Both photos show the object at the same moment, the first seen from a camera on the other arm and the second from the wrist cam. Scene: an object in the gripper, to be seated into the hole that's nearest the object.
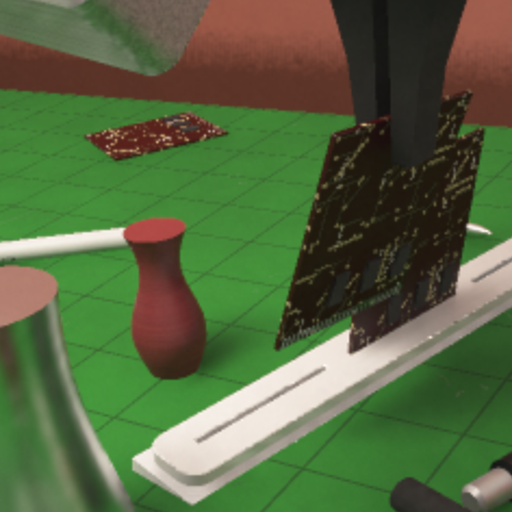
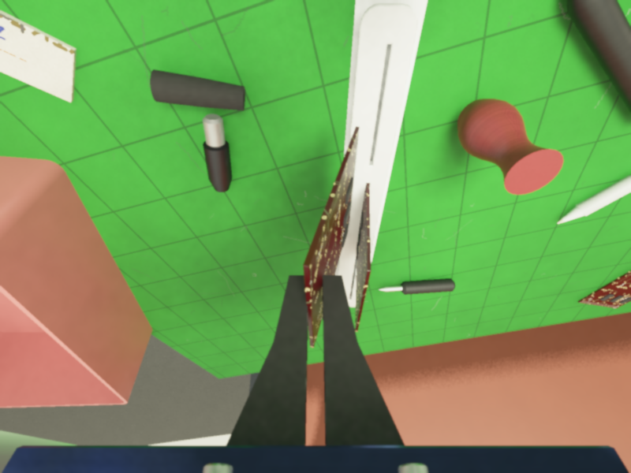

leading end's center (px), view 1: (340, 319)
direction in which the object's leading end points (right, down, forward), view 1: [-0.18, 0.71, 0.68]
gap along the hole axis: 26.6 mm
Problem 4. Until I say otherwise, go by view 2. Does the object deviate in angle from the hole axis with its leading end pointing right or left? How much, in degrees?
10° right
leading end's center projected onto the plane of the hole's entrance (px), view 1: (333, 389)
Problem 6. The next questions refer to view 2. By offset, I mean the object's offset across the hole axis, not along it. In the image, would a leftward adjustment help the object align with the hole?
No
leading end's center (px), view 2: (352, 182)
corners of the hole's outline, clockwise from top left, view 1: (195, 438), (322, 365), (327, 368), (200, 441)
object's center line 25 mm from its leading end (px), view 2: (339, 220)
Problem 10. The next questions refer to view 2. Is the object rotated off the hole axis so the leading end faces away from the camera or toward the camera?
toward
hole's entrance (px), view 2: (378, 114)
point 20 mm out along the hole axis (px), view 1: (266, 349)
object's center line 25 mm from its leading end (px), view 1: (362, 250)
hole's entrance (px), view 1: (264, 401)
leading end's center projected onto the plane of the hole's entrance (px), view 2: (353, 152)
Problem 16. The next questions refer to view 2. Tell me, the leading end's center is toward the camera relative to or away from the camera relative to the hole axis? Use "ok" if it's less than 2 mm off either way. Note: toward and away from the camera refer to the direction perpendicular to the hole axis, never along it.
away
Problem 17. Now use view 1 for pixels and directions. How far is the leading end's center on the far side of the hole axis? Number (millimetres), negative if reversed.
9.2
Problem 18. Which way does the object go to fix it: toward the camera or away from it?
Toward the camera, 9.2 mm.
